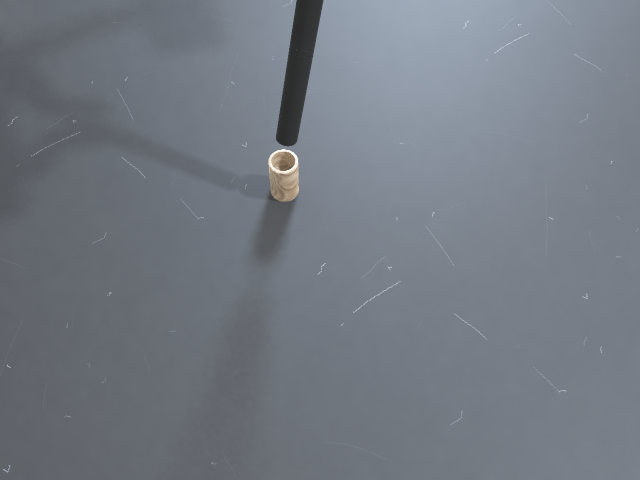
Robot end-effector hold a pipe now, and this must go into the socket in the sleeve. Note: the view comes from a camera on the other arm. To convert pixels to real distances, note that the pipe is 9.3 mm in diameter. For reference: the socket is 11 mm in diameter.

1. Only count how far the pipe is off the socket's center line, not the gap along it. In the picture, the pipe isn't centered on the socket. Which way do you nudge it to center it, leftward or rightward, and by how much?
Leftward, 1.9 mm
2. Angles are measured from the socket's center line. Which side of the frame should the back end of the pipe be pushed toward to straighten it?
Left
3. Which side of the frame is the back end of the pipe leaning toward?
Right
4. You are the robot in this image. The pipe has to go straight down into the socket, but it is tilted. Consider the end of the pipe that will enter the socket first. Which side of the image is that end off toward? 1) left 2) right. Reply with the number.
1
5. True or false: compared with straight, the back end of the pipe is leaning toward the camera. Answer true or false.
false
